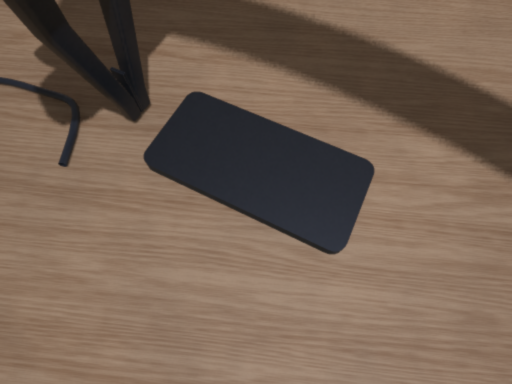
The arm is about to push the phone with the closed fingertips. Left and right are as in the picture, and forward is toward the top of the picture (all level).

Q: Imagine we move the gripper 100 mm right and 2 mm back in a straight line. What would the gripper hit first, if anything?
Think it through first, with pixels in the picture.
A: Path of the gripper's tip: [137, 109] to [263, 111]
Height above the table: 5 mm to 5 mm
After 28 mm, a finger hits the phone at [184, 99].
Answer: The phone
